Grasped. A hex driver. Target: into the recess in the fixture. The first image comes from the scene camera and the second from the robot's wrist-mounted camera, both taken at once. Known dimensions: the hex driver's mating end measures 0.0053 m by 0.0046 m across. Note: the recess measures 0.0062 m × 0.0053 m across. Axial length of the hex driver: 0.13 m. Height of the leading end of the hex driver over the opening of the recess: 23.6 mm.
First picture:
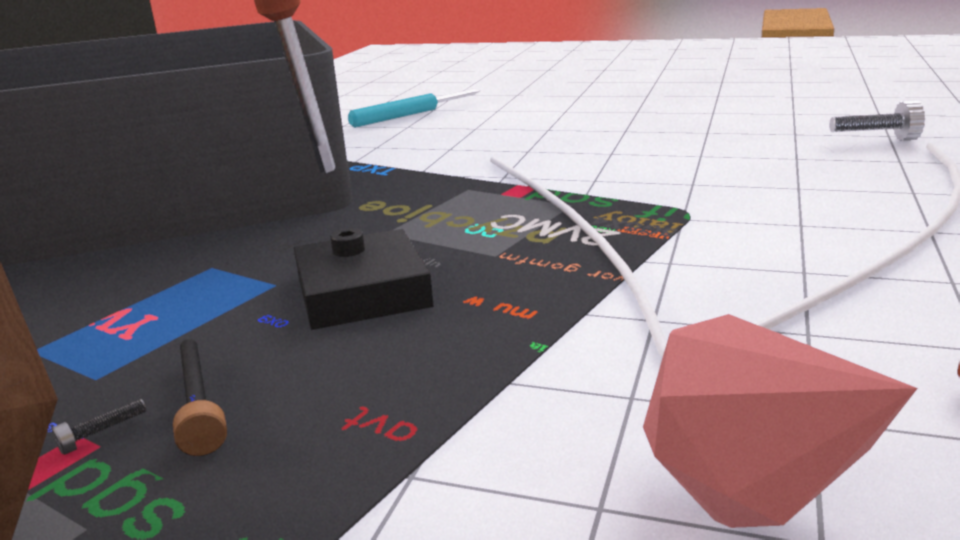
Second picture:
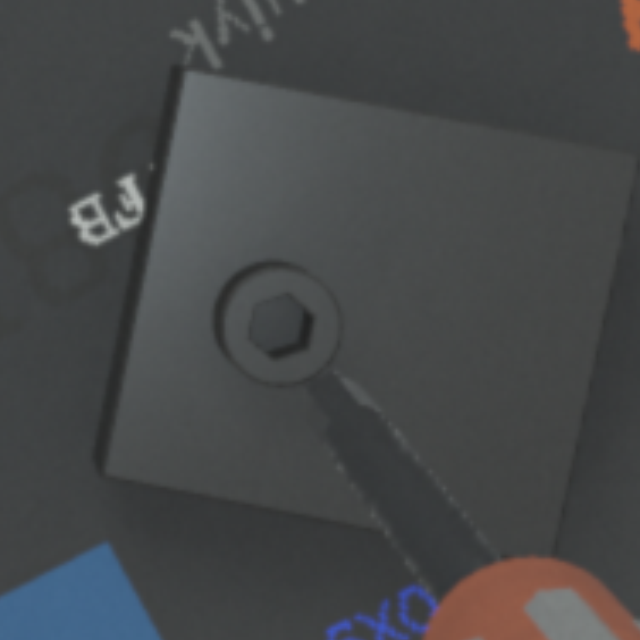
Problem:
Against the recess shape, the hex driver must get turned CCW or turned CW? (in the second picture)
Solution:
CW
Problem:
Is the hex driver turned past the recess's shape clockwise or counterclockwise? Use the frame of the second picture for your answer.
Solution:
counterclockwise
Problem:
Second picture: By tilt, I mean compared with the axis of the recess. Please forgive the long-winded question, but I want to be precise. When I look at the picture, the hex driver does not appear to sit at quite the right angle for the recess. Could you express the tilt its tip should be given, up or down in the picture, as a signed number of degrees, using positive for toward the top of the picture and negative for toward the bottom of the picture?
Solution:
-9°
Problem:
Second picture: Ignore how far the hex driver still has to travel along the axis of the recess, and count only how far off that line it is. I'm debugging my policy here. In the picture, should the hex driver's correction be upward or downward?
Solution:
Upward
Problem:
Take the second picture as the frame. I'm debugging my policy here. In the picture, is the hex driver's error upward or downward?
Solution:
Downward
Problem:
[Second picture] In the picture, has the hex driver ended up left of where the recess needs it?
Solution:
No
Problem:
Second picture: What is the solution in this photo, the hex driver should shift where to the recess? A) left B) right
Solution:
A
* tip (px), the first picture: (328, 170)
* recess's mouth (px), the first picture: (346, 233)
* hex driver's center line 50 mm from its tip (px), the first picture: (283, 20)
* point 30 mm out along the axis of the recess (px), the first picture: (334, 148)
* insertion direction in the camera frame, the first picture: [0.07, 0.91, 0.40]
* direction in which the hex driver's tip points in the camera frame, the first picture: [0.18, 0.83, 0.53]
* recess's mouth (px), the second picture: (281, 327)
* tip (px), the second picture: (329, 399)
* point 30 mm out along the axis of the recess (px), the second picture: (330, 368)
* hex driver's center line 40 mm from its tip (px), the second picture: (463, 575)
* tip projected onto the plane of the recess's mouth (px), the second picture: (291, 364)
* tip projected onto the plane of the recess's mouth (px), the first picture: (337, 236)
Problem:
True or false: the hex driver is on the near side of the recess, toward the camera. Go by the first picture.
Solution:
True
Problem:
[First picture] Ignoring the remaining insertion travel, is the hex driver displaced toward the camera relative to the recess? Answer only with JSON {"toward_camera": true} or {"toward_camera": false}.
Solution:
{"toward_camera": true}
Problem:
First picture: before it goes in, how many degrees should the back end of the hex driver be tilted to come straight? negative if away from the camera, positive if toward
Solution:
-7°
